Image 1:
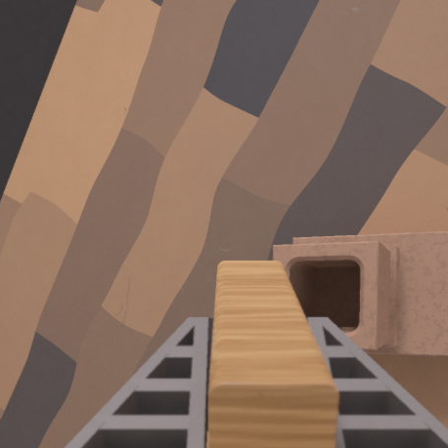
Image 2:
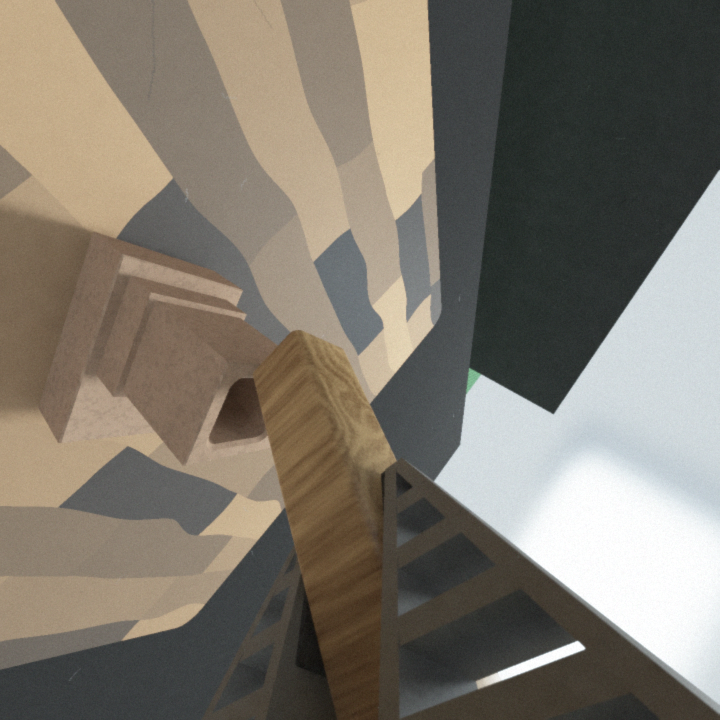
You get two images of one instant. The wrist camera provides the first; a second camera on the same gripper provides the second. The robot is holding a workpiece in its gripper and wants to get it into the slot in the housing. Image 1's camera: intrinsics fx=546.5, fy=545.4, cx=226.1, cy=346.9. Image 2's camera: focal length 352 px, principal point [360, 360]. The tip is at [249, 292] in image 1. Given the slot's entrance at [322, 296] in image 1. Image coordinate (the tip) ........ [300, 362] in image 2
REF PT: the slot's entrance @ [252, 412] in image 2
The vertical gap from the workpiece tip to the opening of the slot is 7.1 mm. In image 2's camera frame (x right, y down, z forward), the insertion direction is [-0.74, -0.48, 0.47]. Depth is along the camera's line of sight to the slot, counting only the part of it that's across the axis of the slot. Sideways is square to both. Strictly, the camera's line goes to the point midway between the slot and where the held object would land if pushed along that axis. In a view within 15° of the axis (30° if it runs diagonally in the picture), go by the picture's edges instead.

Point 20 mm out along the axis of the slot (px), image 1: [307, 295]
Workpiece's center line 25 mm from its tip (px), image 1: [253, 318]
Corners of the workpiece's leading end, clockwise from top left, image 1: [217, 260], [283, 260], [281, 323], [217, 323]
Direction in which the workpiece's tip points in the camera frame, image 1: [0.00, -0.36, 0.93]
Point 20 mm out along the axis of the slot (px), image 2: [297, 453]
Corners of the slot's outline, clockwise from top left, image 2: [236, 380], [292, 381], [265, 438], [207, 448]
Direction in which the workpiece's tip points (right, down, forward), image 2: [-0.36, -0.72, 0.59]
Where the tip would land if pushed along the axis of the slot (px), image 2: [283, 350]
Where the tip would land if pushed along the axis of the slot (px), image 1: [257, 292]

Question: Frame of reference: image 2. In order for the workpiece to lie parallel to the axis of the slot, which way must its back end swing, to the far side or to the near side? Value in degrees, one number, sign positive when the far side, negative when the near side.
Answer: 6

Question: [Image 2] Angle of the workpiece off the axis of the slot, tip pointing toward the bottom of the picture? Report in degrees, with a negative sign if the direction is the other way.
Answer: -26

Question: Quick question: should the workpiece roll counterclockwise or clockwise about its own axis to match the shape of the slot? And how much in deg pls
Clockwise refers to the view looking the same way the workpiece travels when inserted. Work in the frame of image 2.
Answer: 3 degrees counterclockwise

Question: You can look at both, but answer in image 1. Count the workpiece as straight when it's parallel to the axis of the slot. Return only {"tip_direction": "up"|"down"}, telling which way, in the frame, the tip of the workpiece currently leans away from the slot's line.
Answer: {"tip_direction": "up"}

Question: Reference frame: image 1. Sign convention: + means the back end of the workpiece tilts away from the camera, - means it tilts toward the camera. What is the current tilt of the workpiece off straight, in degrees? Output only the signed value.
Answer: -22

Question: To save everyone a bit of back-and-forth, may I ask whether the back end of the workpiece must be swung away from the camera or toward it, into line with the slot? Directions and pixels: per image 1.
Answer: Away
